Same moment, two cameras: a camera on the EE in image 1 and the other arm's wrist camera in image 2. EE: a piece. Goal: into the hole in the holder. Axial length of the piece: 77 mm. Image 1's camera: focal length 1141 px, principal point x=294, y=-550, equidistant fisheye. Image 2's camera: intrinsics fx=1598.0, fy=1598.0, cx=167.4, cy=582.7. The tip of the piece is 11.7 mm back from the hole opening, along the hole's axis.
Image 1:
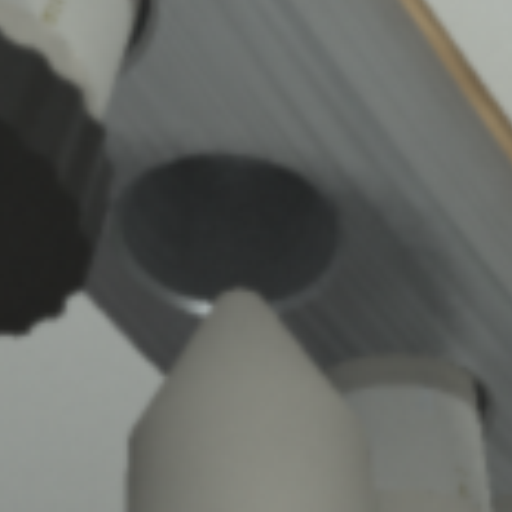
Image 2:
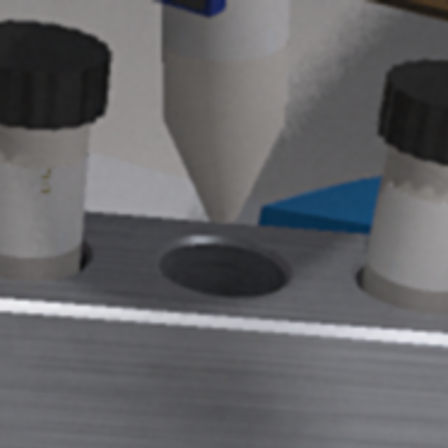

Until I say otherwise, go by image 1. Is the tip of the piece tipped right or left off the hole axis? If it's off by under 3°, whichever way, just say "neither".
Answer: left

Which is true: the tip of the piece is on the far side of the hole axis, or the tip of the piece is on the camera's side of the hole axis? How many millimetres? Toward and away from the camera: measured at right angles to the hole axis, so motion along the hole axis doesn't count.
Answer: 0 mm

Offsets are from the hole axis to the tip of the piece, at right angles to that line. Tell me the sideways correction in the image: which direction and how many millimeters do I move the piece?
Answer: Left, 2 mm

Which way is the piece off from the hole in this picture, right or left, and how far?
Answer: Right, 2 mm

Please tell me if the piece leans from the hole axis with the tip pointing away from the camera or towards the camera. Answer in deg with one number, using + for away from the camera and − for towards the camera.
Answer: -3
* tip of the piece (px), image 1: x=239, y=305
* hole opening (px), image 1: x=227, y=240
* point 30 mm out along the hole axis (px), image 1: x=204, y=411
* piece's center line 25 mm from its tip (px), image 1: x=249, y=470
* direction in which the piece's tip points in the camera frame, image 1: [-0.08, -0.10, 0.99]
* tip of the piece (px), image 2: x=222, y=216
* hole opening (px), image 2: x=223, y=265
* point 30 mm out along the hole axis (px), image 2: x=242, y=129
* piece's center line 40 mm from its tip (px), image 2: x=225, y=25
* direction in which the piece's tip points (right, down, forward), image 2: [0.01, 0.77, 0.64]
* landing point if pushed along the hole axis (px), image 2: x=215, y=268
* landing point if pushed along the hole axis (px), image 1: x=246, y=245

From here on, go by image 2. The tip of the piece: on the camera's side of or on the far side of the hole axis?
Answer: camera's side

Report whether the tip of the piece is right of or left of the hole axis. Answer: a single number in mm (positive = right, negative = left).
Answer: -2

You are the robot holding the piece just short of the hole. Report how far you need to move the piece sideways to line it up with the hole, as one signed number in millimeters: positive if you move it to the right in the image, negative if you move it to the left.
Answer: +2 mm
